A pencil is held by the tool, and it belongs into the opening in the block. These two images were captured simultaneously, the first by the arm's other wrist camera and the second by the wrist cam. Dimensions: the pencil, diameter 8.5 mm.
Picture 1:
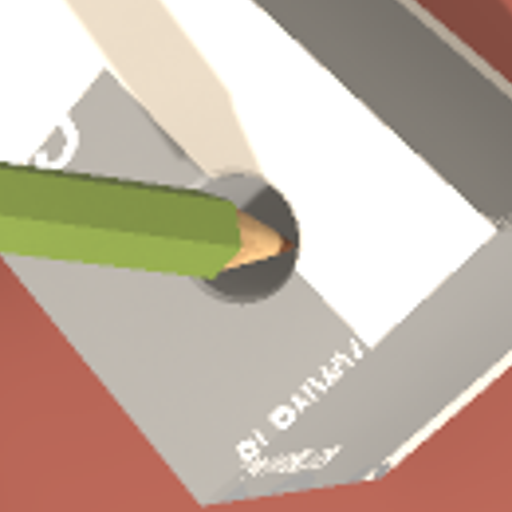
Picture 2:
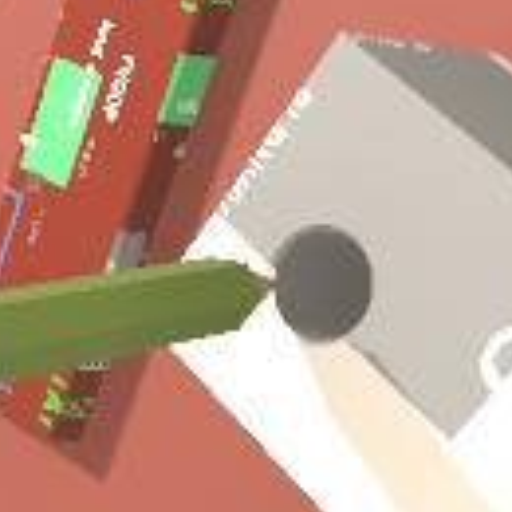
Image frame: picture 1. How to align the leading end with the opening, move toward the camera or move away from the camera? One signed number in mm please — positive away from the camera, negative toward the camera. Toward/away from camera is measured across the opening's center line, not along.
5.6
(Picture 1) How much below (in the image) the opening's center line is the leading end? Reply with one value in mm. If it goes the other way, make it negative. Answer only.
1.1
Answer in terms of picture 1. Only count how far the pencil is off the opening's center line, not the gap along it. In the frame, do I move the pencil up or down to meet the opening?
up
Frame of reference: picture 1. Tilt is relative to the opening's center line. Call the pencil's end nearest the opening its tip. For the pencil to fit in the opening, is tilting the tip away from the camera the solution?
Yes
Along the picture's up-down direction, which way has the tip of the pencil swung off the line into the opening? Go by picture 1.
Downward
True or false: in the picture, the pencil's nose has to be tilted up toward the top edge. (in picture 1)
True
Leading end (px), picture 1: (289, 245)
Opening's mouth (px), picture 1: (234, 235)
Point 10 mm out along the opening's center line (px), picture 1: (169, 237)
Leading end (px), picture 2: (271, 284)
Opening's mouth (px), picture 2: (318, 286)
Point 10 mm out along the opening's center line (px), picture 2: (260, 285)
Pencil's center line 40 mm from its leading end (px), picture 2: (72, 322)
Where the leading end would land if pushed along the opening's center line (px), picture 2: (273, 284)
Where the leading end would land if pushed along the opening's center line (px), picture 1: (291, 245)
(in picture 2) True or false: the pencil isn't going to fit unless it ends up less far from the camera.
True
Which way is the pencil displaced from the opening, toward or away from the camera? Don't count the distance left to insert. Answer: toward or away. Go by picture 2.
away
